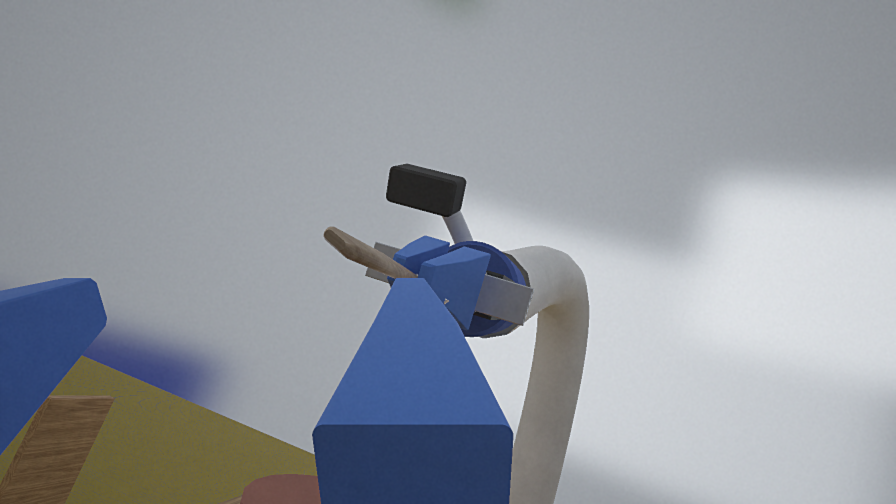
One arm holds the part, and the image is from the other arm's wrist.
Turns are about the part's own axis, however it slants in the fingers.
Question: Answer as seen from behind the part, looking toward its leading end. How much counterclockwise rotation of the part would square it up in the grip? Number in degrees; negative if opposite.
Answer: -22
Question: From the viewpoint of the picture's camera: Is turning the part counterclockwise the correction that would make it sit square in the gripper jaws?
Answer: yes
